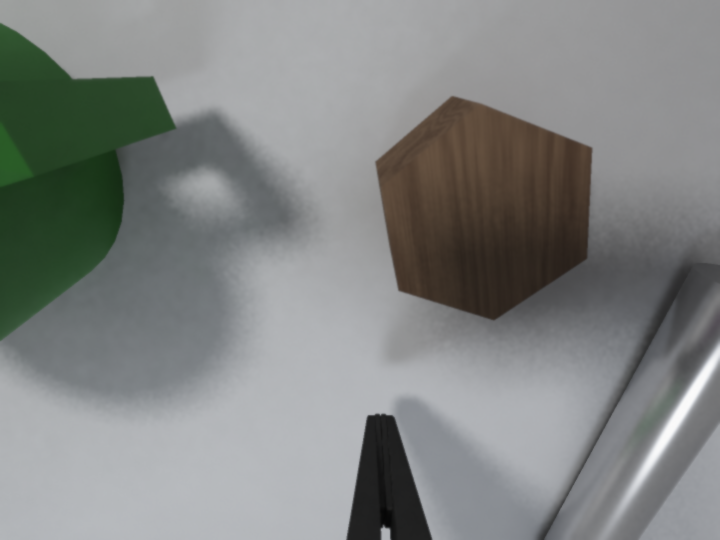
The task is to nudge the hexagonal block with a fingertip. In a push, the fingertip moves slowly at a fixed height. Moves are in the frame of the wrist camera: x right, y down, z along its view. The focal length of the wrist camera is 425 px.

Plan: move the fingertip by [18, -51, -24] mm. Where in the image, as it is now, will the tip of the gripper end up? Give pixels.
[451, 265]

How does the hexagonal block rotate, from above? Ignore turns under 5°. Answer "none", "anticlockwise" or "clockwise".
none

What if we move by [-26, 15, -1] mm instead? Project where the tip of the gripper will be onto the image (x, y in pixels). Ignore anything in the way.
[300, 471]

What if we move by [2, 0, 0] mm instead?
[384, 423]

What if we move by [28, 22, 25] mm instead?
[448, 458]

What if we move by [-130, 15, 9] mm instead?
[4, 456]
